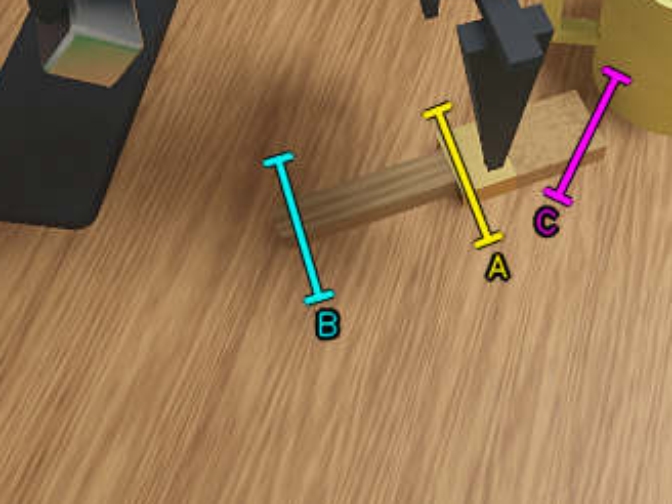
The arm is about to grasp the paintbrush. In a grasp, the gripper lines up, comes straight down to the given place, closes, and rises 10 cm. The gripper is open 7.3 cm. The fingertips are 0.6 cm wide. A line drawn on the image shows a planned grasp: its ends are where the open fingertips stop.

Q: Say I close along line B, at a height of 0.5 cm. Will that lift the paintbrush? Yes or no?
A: Yes
